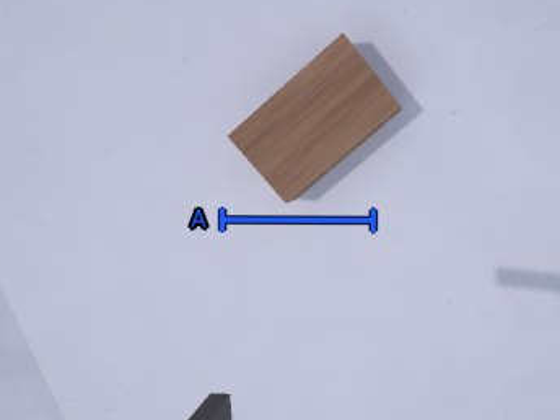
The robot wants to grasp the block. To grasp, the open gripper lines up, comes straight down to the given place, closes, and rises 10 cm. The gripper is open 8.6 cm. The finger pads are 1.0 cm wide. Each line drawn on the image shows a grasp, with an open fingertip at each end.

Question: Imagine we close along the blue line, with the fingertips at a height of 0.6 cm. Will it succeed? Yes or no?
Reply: No
